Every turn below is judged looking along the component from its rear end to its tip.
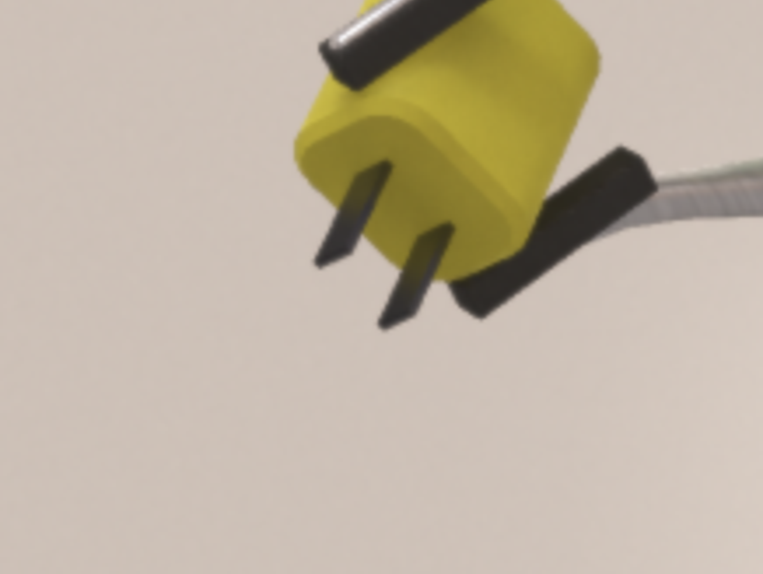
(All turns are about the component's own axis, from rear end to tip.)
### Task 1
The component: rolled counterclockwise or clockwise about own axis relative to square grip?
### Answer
clockwise
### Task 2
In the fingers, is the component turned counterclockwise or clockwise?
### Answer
clockwise
